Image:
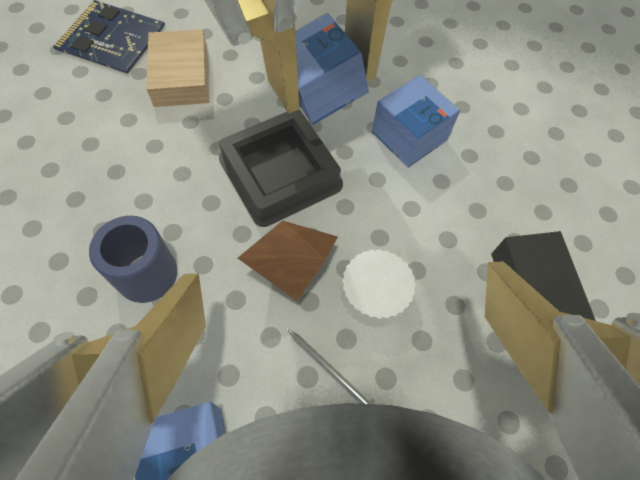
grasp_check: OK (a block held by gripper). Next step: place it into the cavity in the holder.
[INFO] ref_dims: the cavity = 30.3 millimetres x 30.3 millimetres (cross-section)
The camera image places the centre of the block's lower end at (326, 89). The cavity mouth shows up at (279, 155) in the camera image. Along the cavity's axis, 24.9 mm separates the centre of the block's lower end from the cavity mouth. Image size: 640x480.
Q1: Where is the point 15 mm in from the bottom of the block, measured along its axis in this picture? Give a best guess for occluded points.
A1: (318, 65)
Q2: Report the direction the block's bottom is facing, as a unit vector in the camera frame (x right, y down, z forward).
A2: [0.22, 0.40, 0.89]
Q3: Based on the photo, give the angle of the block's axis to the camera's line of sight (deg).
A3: 43
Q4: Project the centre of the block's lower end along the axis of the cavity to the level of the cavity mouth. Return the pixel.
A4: (323, 124)
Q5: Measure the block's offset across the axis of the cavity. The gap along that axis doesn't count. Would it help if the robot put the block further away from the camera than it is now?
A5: No
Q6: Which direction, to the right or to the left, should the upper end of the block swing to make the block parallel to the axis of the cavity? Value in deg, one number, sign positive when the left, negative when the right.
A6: -15
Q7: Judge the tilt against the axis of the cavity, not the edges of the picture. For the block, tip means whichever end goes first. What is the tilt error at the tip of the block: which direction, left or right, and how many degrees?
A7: Right, 15°
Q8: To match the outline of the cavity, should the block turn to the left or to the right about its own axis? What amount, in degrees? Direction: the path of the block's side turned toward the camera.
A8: 2° right
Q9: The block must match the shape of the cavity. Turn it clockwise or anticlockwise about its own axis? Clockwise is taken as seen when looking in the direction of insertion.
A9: Anticlockwise
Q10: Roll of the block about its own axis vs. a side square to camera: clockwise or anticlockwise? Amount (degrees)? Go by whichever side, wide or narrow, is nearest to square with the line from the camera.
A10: 14° anticlockwise
